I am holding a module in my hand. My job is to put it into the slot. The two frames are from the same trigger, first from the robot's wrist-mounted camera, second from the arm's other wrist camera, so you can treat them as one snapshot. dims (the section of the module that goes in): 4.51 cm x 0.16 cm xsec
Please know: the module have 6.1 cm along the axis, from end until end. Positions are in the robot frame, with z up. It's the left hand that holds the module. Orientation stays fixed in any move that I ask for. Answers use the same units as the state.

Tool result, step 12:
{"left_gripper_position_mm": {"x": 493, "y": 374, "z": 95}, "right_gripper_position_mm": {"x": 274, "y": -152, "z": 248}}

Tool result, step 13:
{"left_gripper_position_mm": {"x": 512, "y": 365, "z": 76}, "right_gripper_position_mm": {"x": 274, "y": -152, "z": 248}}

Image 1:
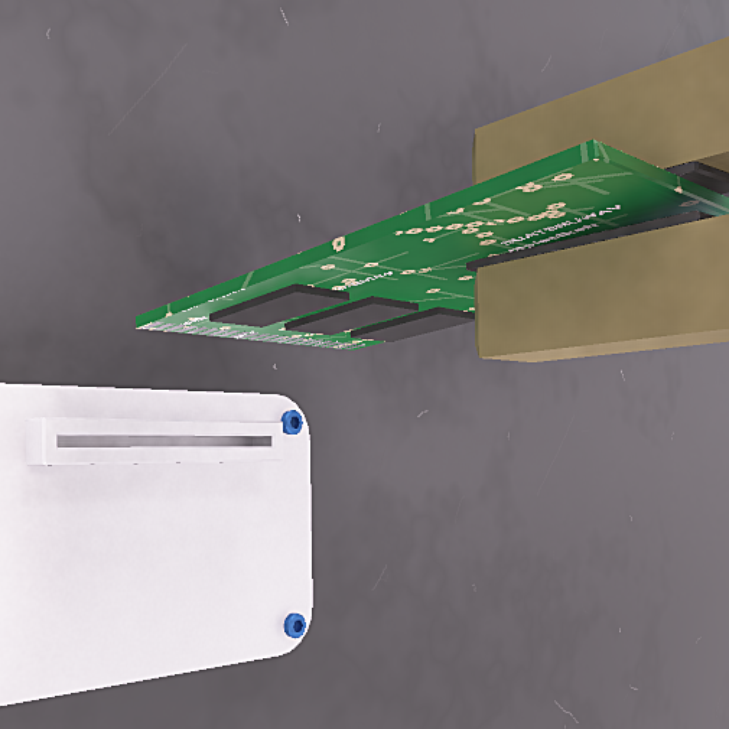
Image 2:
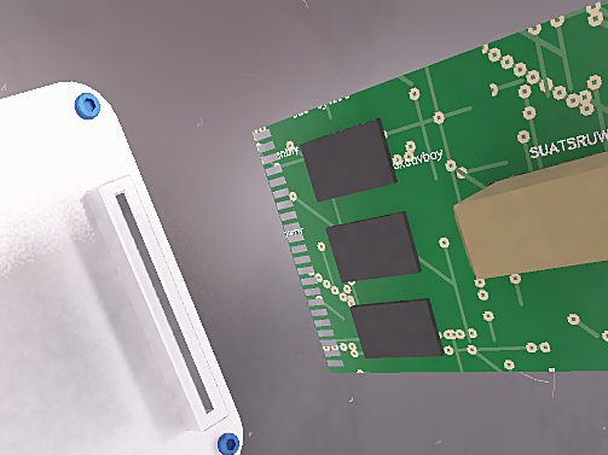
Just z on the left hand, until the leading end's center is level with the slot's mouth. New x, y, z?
{"x": 512, "y": 365, "z": 54}

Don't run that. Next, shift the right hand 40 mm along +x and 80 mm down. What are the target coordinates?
{"x": 314, "y": -152, "z": 168}
